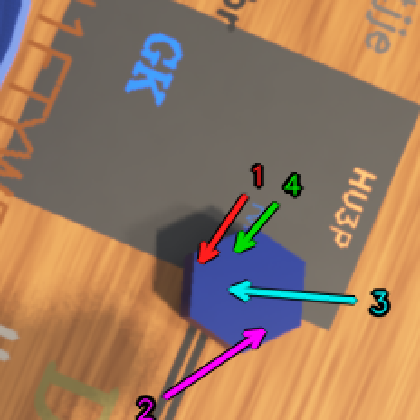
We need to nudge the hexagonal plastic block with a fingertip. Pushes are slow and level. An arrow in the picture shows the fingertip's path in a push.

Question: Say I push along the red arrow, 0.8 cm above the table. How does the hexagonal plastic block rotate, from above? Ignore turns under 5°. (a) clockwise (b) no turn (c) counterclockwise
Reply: c
